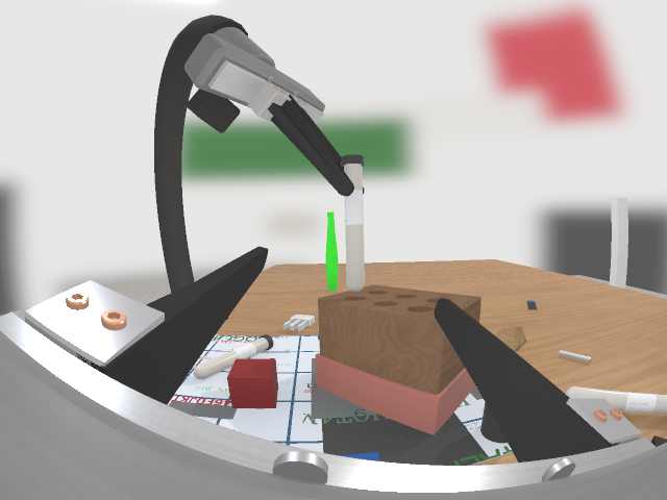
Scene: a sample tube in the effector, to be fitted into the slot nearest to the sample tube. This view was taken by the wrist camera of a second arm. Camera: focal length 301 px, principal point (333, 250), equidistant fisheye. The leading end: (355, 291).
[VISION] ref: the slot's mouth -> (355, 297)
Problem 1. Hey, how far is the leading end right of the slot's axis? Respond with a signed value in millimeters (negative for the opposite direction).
0.0
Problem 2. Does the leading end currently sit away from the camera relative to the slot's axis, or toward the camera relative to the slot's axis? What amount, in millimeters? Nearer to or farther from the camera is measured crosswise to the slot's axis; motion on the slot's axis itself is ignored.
Can't tell exactly from this view: probably between 3.0 mm toward and 11.0 mm away. I'd look again from closer, or from another side.
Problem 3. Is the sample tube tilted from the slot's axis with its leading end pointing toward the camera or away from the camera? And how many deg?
0°
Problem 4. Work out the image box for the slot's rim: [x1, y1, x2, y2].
[344, 295, 366, 300]
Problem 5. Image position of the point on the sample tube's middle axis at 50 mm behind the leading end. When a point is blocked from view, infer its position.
(354, 215)
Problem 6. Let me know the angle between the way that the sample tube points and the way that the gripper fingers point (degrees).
39°
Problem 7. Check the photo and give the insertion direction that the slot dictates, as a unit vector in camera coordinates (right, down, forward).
[0.02, 1.00, 0.06]
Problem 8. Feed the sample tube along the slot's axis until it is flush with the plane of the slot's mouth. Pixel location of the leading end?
(355, 297)
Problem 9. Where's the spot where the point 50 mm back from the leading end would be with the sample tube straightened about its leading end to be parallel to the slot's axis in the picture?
(354, 215)
